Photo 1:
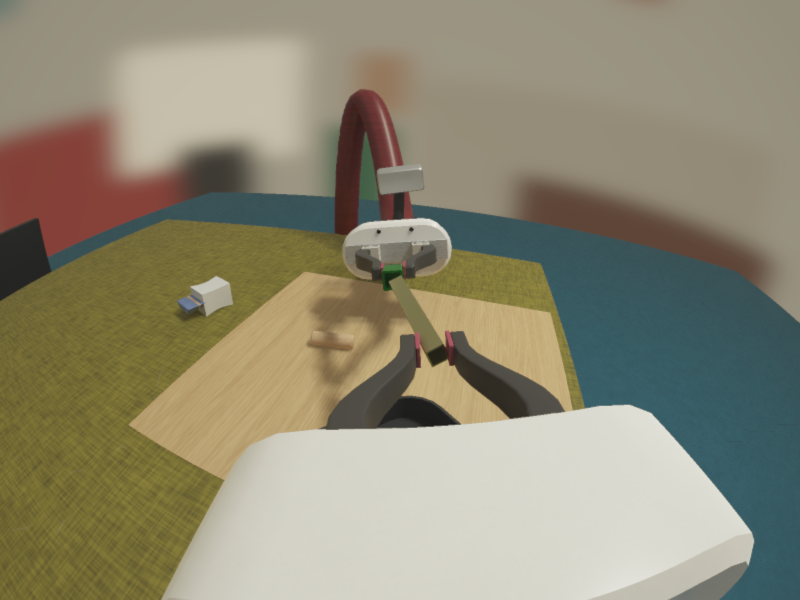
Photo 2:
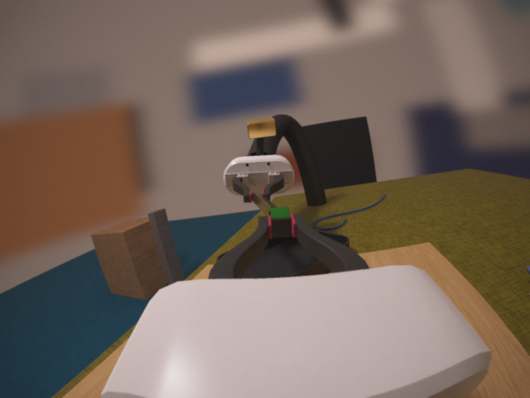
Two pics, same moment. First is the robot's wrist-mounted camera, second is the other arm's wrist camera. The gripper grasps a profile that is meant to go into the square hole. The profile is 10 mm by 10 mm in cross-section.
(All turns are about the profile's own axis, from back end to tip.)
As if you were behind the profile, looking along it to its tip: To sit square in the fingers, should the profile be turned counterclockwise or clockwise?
Clockwise
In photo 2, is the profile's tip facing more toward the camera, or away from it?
Toward
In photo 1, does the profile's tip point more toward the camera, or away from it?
Away
